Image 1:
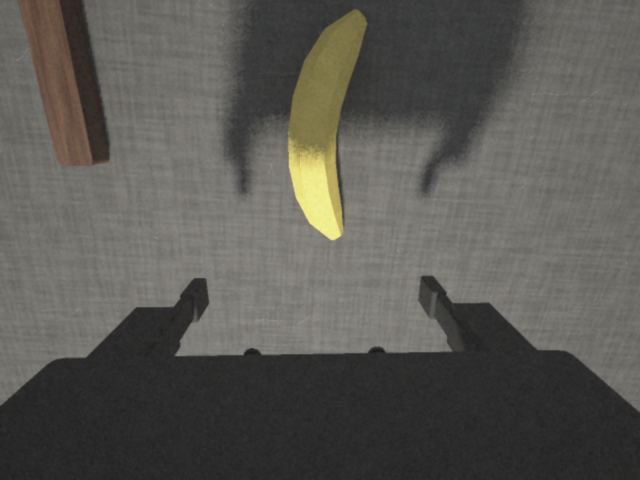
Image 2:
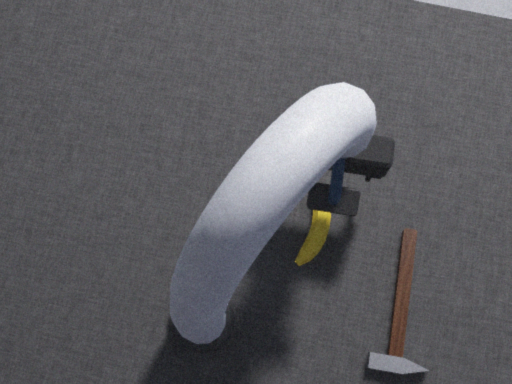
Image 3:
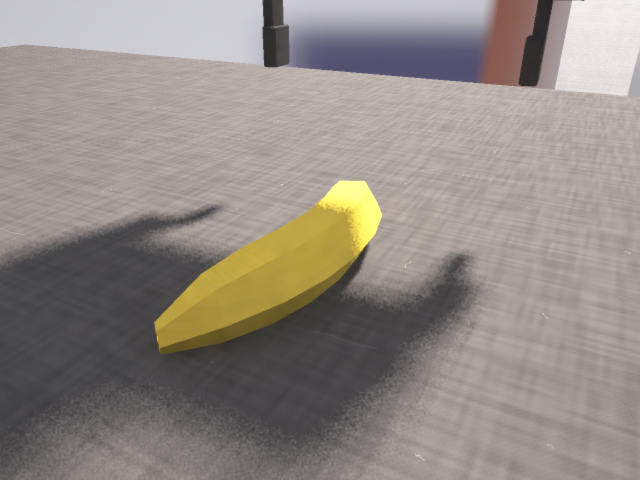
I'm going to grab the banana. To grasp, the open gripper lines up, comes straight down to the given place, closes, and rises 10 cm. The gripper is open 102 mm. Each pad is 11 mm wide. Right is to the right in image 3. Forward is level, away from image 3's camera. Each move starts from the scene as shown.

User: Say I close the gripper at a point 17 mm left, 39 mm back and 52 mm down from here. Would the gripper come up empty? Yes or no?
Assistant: No

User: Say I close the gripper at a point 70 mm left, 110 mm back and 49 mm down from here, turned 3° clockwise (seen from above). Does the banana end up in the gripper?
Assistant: No

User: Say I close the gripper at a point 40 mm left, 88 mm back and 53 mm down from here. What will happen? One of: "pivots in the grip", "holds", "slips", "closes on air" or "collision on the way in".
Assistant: holds

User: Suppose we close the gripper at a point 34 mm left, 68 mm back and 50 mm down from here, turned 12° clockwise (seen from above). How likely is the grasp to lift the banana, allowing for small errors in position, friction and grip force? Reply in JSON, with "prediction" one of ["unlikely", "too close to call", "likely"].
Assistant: {"prediction": "likely"}

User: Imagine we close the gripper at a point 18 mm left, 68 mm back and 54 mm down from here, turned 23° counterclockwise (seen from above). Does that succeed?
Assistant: Yes
